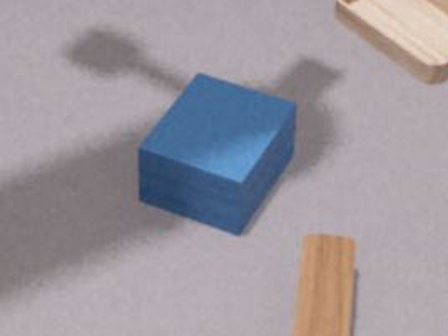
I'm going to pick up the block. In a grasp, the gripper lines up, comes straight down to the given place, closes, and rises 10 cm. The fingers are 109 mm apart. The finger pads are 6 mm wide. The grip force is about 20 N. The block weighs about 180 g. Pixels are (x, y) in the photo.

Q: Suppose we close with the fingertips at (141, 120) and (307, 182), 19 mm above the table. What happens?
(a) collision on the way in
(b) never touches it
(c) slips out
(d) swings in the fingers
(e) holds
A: e
